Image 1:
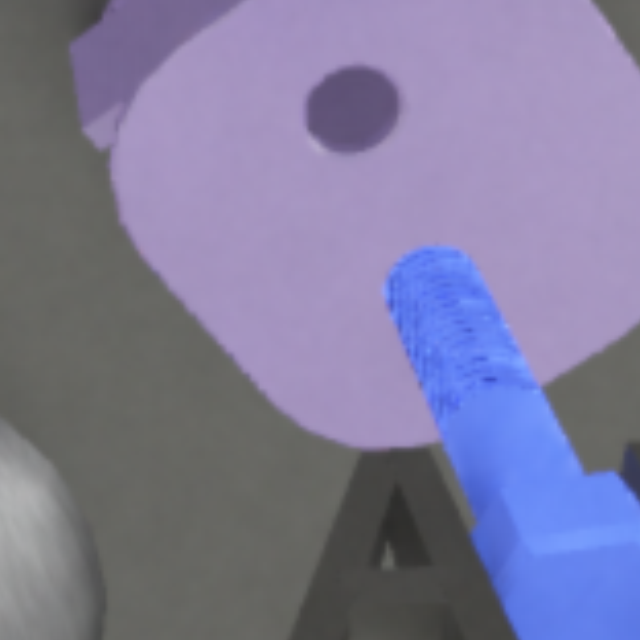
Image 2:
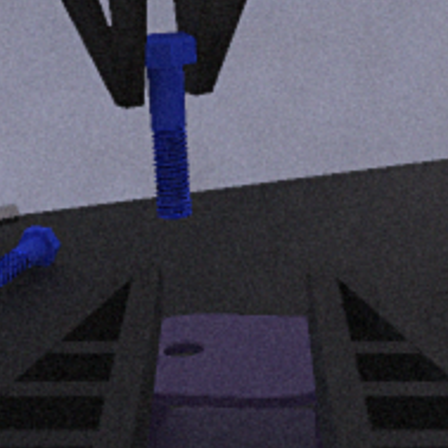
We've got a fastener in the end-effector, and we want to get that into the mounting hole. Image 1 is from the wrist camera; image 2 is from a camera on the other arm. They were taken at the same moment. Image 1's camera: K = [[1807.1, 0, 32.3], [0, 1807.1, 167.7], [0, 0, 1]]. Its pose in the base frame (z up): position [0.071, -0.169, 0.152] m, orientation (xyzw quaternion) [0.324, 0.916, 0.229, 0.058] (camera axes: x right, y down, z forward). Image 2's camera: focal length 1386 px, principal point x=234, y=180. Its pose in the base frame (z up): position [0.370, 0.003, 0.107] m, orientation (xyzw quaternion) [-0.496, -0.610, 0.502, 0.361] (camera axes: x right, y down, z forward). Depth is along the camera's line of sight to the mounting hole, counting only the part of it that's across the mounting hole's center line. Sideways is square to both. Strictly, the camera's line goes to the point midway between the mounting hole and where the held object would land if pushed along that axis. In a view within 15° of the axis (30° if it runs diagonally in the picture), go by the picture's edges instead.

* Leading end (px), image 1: x=430, y=285
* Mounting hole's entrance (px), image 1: x=353, y=113
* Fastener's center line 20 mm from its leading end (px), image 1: x=498, y=430
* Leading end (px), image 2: x=174, y=214
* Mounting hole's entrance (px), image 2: x=183, y=348
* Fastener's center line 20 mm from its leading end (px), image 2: x=168, y=125
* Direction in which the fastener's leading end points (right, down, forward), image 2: [0.05, 0.97, 0.23]
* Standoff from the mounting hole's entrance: 0.0314 m
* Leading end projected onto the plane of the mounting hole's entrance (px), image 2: x=183, y=348
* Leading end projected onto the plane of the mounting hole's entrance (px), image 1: x=353, y=116

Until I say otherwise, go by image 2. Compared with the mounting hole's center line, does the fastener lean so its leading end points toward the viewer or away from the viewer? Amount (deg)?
0.0 deg

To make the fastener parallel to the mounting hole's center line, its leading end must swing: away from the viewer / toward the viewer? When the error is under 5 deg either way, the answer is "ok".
ok
